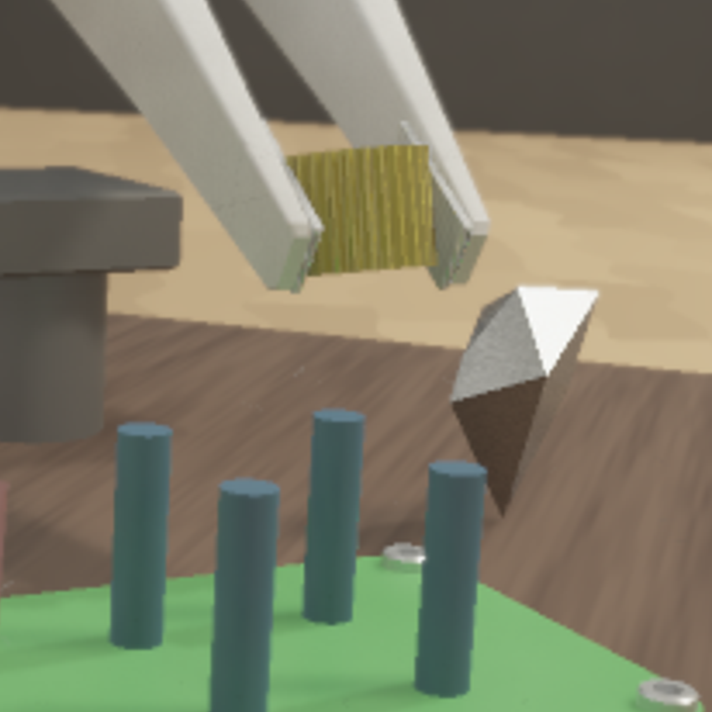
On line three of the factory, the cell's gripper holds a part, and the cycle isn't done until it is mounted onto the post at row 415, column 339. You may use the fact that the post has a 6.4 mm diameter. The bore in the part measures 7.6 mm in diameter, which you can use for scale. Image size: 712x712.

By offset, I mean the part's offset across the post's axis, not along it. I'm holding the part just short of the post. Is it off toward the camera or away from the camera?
It's off away from the camera.
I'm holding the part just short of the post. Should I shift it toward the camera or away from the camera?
I should shift it toward the camera.
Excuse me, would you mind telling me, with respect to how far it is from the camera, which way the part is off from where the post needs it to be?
Too far from the camera
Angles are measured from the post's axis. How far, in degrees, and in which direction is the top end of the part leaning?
8° to the left
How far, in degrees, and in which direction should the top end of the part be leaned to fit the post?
8° to the right
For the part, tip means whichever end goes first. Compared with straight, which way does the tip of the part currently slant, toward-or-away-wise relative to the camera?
Toward the camera
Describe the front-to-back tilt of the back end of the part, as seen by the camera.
Leaning away from the camera
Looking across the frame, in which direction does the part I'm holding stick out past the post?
To the right.
